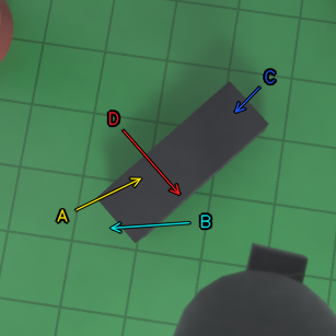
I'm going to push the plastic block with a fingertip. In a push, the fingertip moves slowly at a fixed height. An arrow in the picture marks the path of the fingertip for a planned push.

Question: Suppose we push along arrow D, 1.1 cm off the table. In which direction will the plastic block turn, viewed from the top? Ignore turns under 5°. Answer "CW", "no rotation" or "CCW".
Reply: CCW
